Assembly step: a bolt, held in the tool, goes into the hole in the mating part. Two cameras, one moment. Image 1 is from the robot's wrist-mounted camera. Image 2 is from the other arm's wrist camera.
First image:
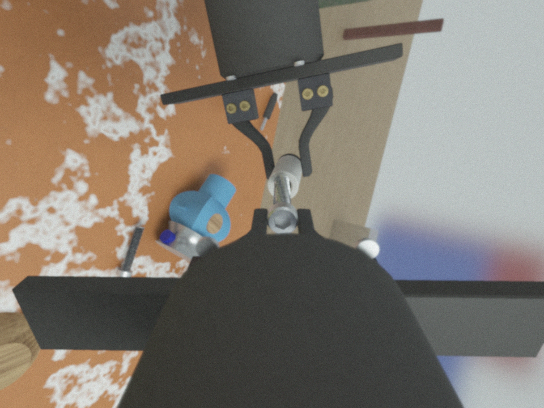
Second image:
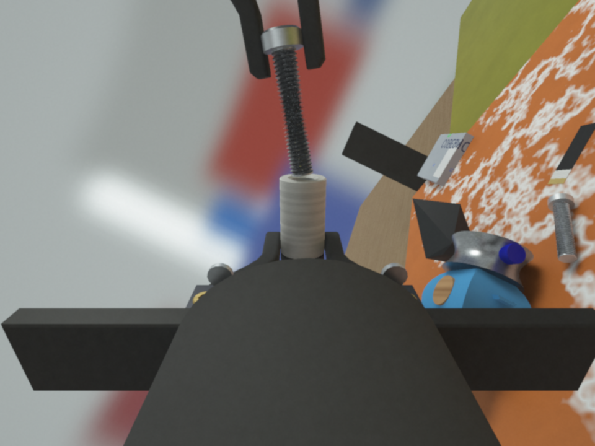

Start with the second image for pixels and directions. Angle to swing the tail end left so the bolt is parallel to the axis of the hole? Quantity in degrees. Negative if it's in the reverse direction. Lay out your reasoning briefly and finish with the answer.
Tip at (302, 174)
30 mm back along its center line: (288, 80)
If it were straight, that would be at (302, 78)
The difference has a component of 14.7 px left
At about 3.19 px/mm, that's 14.7 / 3.19 = 4.6 mm
Its tail end leans asin(4.6 / 30) = 9° that way, so its tip points right
So: -9
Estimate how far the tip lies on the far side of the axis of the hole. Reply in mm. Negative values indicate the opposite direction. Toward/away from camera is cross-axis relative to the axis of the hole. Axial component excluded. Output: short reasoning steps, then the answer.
The second image: tip at (302, 174), hole at (302, 177)
The first image: tip at (281, 181), hole at (282, 186)
Let g be the gap along the axis, d the offset away from the second image's camera, and s the offset to the right in the second image
s ≈ -0.2 mm
In the second image it looks 1.1 mm out along the axis: 0.98 g + 0.18 d = 1.1
In the first image it looks -2.1 mm out along the axis: 0.42 g + 0.81 d + 0.42 s = -2.1
Solving: g = 1.7 mm, d = -3.4 mm
So: -3.4
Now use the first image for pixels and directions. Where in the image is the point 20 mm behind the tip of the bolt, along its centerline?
(281, 197)
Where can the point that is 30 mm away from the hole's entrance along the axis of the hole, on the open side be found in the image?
(273, 212)
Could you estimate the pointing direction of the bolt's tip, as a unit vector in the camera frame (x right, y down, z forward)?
[0.02, -0.43, 0.90]
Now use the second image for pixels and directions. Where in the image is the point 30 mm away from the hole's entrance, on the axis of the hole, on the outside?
(303, 85)
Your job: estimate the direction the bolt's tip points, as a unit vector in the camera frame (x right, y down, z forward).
[0.15, 0.94, 0.31]
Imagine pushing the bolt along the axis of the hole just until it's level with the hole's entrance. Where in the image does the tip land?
(302, 179)
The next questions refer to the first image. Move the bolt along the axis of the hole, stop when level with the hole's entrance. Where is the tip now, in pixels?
(282, 180)
